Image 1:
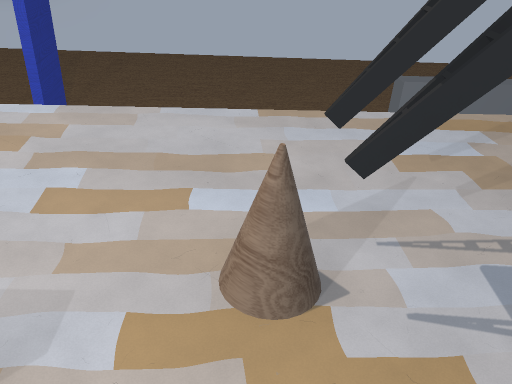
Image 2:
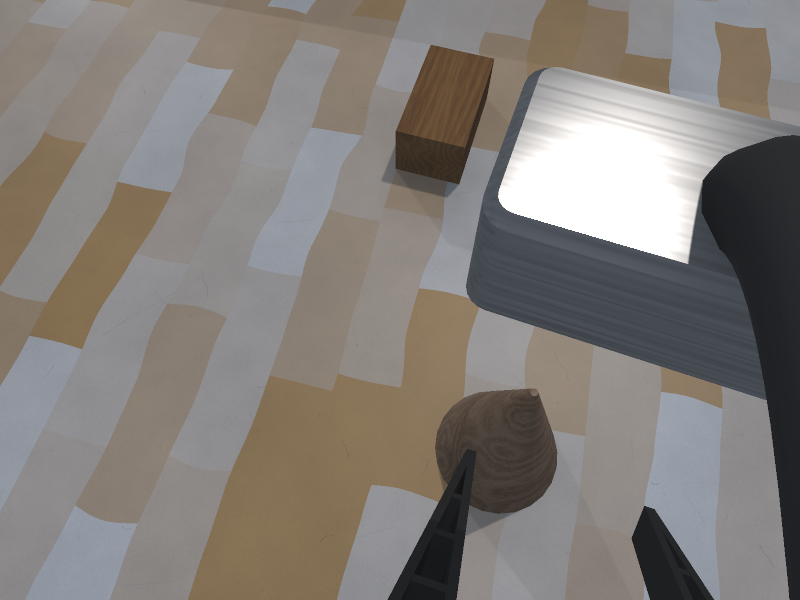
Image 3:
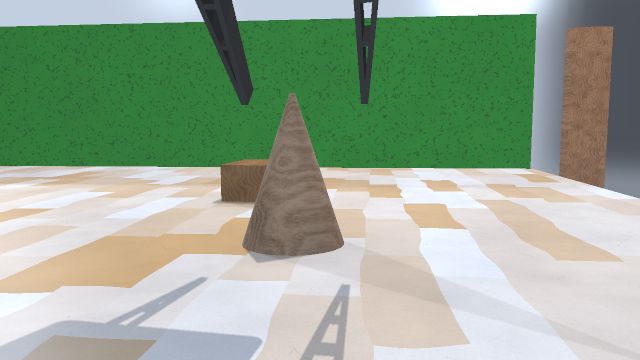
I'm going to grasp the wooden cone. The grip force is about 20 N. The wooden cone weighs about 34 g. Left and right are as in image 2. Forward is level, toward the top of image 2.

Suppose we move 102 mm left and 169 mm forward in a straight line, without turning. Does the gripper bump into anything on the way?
Yes
